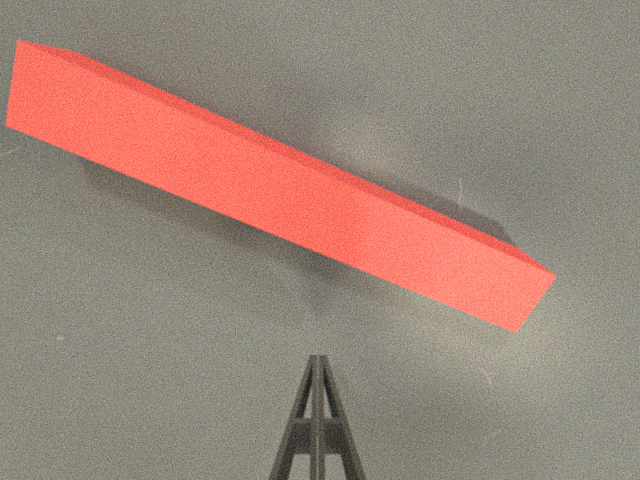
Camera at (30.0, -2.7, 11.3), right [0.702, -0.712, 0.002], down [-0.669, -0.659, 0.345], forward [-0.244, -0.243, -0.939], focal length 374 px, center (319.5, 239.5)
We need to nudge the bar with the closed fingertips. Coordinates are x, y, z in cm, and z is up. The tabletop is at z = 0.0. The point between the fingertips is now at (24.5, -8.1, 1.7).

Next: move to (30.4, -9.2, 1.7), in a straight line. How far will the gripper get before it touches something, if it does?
About 3.7 cm

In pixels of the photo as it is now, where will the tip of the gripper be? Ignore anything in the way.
(493, 262)

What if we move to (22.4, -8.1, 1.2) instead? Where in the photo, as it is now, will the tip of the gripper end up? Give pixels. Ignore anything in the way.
(275, 391)
